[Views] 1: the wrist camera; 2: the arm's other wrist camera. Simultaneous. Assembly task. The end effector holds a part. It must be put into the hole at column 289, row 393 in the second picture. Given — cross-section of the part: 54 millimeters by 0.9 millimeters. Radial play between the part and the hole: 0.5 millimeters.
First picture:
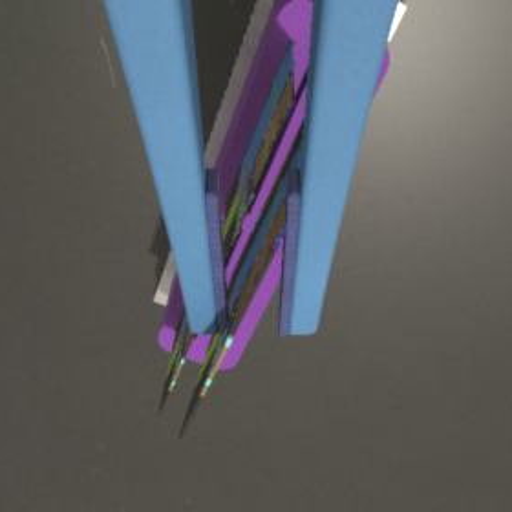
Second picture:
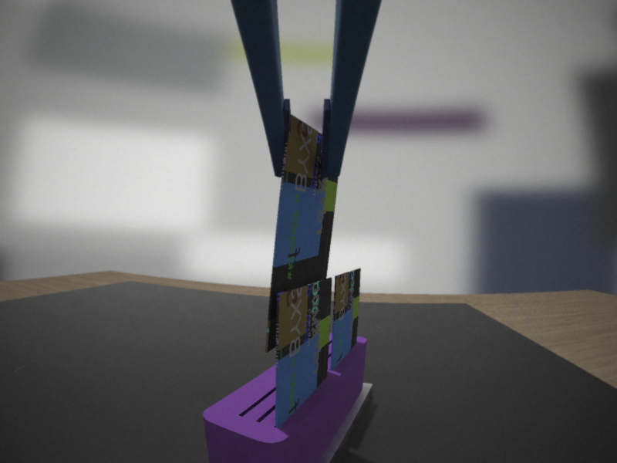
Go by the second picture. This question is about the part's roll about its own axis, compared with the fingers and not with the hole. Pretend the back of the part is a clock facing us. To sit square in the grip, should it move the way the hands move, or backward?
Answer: It should move backward, 24.5°.

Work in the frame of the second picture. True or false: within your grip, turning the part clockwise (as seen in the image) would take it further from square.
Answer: True

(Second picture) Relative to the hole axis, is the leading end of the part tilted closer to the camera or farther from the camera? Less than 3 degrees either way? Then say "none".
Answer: farther

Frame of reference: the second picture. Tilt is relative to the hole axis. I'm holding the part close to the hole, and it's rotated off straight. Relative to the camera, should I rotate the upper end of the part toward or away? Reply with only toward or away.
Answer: away

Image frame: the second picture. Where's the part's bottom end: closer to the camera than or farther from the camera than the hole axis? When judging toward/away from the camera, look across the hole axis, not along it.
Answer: farther

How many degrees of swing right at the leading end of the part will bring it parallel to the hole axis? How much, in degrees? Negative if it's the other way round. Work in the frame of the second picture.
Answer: 4.0

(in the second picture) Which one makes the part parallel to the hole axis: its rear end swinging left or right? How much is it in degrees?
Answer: 4.0 degrees left

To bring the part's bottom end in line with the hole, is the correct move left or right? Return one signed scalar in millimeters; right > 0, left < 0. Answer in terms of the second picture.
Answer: -3

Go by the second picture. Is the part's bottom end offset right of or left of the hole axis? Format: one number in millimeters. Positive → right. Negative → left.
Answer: 3

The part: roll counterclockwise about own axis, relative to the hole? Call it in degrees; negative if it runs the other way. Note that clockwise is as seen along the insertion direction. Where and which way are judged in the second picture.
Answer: -1.2

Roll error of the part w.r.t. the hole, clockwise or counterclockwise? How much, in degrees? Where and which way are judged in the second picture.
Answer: 1.2 degrees clockwise
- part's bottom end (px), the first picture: x=267, y=199
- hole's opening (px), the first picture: x=278, y=140
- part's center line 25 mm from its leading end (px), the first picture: x=258, y=230
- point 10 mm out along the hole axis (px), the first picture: x=278, y=153
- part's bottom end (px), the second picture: x=298, y=330
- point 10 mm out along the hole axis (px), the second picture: x=289, y=374
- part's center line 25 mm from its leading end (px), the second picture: x=304, y=276
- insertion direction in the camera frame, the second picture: [-0.04, 1.00, -0.02]
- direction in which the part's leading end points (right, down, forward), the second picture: [-0.11, 0.99, 0.09]
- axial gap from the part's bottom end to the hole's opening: 29 mm
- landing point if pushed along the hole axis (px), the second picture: x=296, y=387
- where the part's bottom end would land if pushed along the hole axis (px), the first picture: x=269, y=160
